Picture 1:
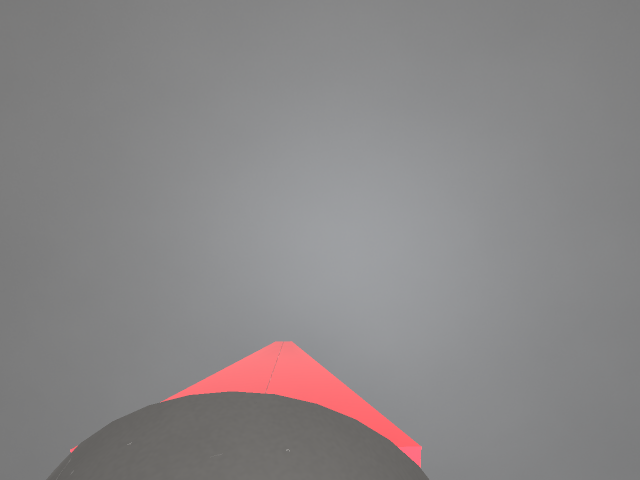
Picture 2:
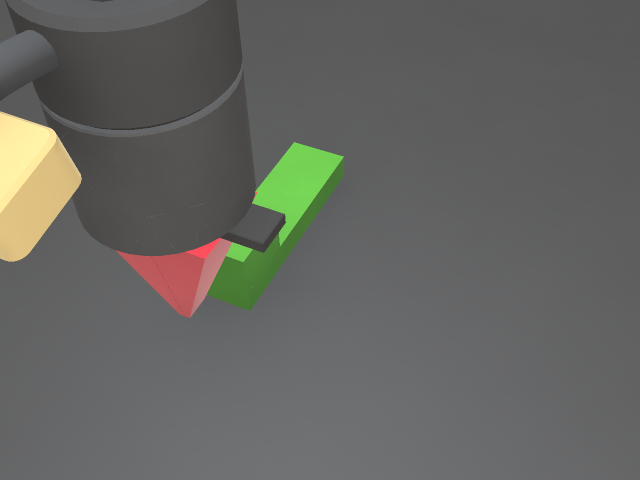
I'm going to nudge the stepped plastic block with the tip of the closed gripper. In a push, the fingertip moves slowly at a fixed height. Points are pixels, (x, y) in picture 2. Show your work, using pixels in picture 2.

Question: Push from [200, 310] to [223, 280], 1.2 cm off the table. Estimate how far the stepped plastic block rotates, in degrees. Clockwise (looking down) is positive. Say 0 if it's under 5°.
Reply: Center of mass: [262, 227]
The line of the push goes through the center of mass.
That leaves almost no lever to turn it.
Answer: 0
